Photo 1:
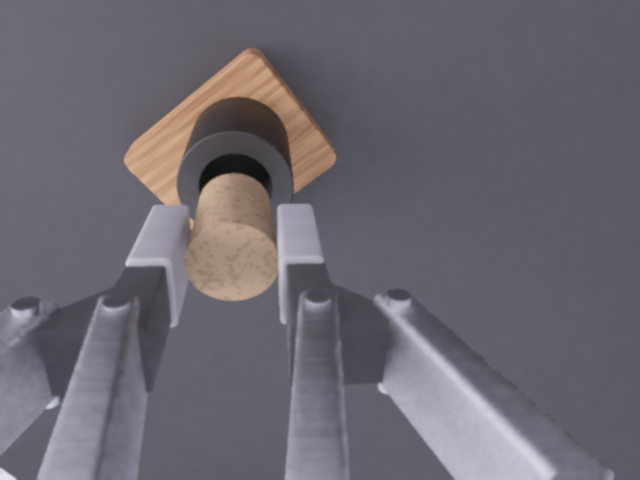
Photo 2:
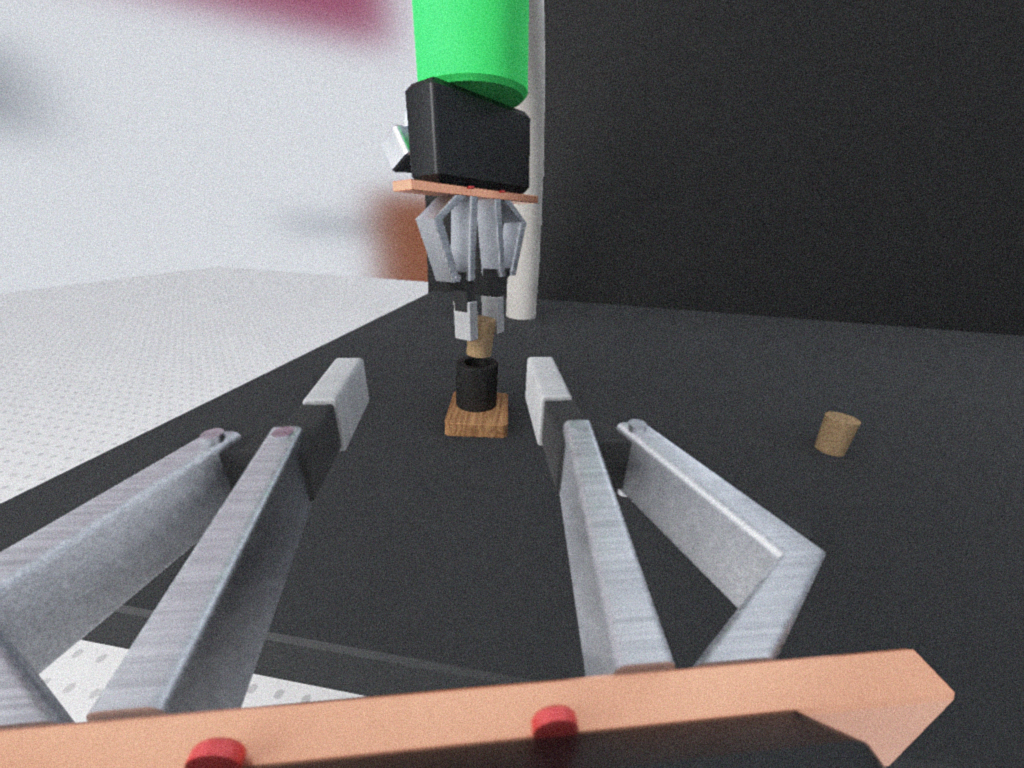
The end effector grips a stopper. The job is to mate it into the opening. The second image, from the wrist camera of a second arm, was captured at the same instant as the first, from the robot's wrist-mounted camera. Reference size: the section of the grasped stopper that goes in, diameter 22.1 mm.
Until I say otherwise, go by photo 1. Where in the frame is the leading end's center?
(235, 205)

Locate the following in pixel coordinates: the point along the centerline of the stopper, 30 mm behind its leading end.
(232, 263)

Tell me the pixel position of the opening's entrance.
(235, 188)

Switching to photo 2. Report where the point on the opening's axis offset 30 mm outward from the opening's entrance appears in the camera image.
(477, 328)

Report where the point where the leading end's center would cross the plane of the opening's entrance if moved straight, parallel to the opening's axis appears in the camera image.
(478, 362)

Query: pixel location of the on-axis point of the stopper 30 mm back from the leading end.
(481, 319)

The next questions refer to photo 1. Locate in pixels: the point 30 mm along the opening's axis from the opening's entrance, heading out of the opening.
(230, 236)

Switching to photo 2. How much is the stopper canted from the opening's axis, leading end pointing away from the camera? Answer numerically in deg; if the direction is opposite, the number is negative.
1

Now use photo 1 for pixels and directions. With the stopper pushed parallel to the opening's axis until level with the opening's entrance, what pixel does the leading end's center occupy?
(236, 193)

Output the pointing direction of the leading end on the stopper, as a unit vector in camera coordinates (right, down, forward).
[-0.12, -0.54, 0.83]

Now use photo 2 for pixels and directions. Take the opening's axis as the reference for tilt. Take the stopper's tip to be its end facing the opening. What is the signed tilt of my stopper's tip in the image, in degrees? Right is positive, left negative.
-3°

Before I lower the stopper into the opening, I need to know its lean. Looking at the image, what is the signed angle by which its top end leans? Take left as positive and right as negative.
-3°

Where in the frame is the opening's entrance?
(477, 362)

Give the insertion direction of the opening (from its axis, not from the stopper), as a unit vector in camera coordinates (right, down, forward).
[-0.05, 0.92, 0.39]

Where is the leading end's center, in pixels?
(478, 353)

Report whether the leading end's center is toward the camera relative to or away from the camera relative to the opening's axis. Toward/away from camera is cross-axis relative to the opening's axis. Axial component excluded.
toward
